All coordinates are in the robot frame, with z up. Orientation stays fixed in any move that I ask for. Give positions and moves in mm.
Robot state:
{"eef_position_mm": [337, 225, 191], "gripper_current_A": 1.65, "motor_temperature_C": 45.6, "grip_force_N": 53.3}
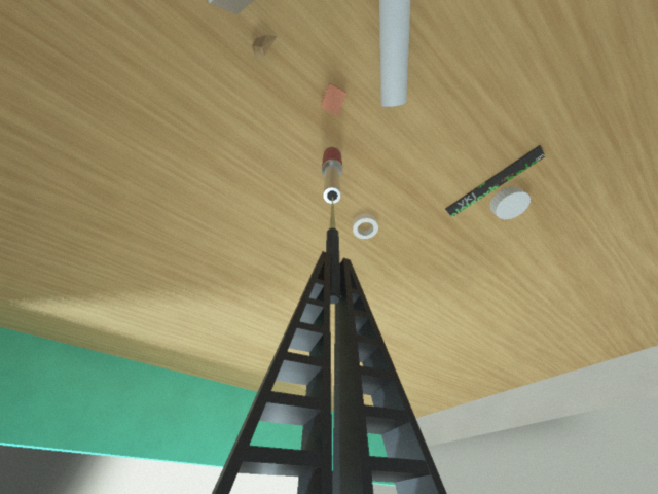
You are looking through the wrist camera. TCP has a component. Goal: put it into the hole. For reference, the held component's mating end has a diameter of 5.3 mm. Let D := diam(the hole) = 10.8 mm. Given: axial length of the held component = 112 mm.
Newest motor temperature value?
45.6 C
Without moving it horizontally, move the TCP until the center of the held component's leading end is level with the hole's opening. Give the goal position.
[337, 225, 186]
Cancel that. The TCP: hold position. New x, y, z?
[337, 225, 191]
